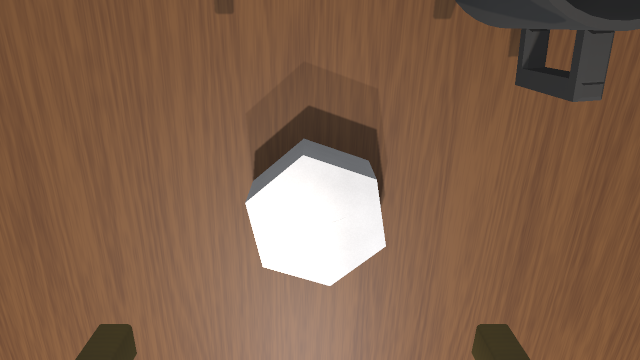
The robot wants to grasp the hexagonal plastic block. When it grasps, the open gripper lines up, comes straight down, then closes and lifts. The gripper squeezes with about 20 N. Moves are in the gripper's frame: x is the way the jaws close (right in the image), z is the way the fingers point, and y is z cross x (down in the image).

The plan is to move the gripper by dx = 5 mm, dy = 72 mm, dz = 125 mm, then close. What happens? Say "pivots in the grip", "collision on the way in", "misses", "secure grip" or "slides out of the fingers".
misses

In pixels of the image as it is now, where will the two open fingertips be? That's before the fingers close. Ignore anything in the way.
(238, 283) and (388, 284)

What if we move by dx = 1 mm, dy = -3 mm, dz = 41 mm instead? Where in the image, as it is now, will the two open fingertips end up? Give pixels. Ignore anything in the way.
(181, 252) and (435, 254)

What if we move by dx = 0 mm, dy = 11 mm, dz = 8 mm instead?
(150, 348) and (458, 348)

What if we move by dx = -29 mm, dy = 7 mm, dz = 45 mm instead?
(110, 269) and (356, 270)

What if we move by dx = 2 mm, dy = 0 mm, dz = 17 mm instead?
(162, 301) and (460, 301)
